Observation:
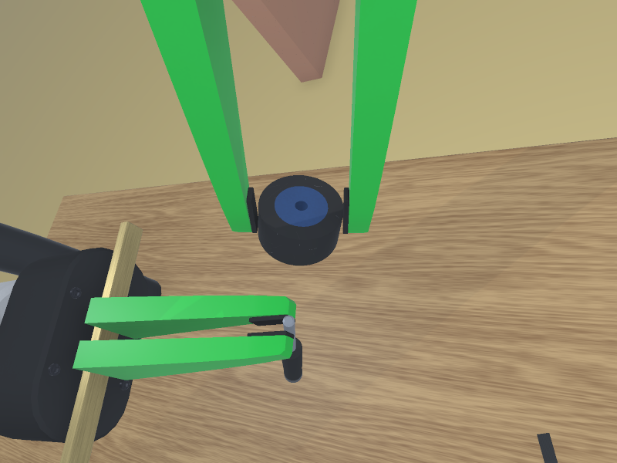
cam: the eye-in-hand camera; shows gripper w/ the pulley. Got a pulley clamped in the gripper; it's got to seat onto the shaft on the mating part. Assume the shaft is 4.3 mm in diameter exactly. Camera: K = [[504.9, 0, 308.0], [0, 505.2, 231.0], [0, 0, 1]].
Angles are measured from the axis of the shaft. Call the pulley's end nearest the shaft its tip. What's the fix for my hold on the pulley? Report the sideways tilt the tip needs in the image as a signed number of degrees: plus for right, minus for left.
4.8°
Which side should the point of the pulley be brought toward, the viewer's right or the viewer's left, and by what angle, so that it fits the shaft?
The viewer's right, 4.8°
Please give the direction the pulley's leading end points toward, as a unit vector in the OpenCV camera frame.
[-0.09, 0.62, 0.78]
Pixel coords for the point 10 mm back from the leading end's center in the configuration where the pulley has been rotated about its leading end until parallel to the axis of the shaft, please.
(298, 222)
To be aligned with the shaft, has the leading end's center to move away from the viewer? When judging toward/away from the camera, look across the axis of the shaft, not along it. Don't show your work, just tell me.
No
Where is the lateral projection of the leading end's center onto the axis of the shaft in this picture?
(288, 317)
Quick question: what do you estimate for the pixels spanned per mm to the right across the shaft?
2.8
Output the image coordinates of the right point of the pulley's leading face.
(337, 234)
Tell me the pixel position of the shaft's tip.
(288, 320)
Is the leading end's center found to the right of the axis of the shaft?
Yes
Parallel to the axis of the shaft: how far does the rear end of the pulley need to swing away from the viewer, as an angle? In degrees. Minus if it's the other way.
-13.1
